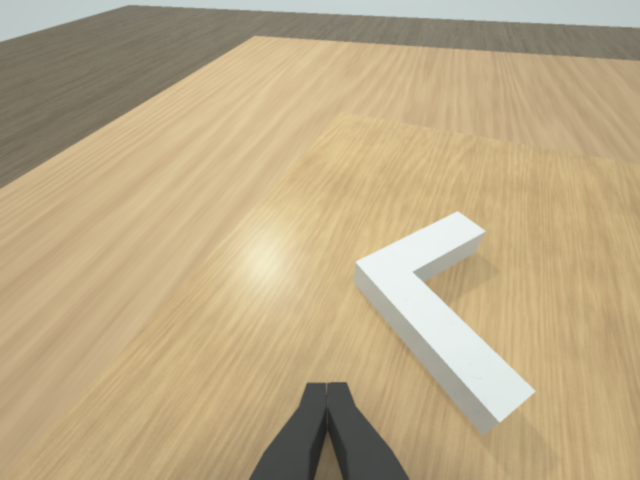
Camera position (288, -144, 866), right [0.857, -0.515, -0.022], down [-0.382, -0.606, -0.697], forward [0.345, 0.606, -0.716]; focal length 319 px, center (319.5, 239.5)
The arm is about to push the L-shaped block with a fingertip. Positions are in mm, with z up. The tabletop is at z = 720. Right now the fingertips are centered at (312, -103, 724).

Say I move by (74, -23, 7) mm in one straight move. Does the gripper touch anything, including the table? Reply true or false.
true
